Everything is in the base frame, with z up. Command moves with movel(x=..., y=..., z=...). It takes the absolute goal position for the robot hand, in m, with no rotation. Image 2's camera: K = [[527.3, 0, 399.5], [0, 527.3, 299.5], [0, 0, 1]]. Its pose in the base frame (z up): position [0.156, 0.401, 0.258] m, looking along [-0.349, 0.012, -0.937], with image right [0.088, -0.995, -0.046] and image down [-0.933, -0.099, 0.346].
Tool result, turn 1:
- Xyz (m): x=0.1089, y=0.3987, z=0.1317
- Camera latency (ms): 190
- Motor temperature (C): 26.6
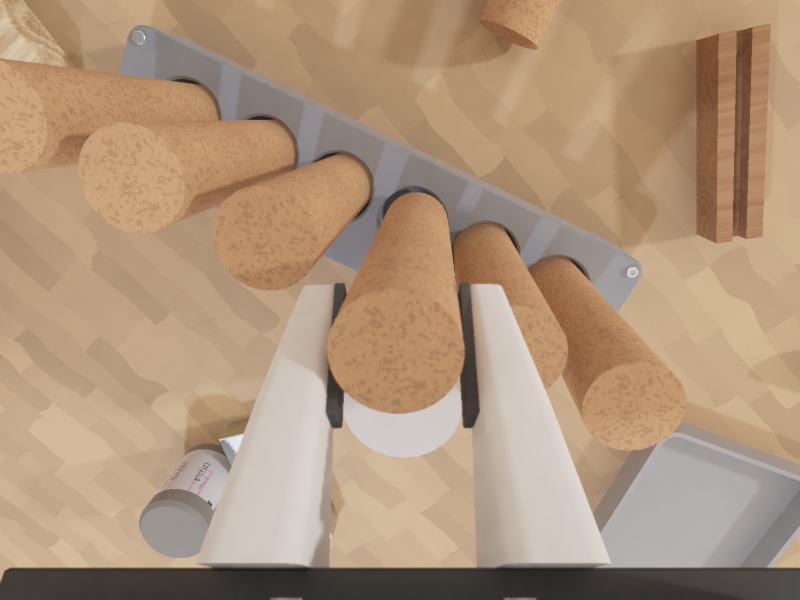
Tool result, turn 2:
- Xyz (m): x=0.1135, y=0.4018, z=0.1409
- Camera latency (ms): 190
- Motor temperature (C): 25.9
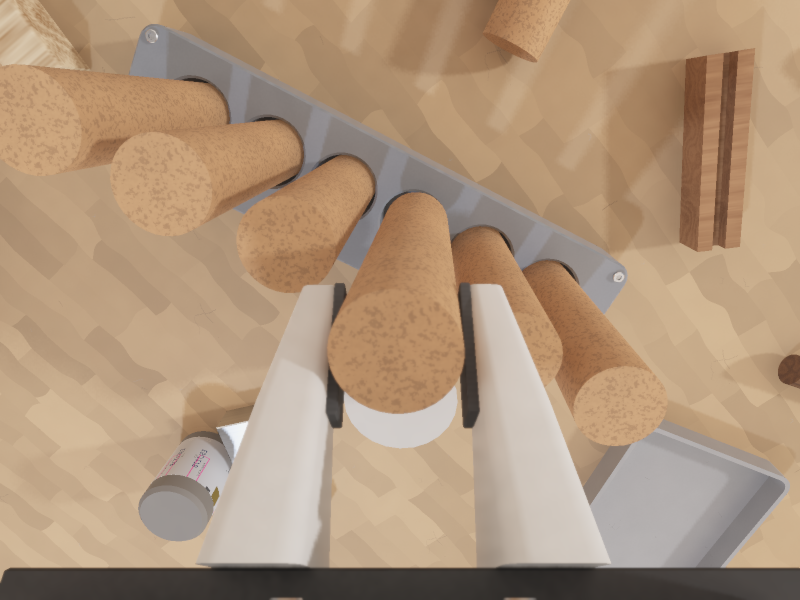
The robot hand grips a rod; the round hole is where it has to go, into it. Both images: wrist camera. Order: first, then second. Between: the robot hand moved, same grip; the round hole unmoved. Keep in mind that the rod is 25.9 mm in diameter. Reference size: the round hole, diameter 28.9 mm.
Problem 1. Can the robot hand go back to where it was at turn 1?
movel(x=0.1089, y=0.3987, z=0.1317)

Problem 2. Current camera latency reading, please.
190 ms
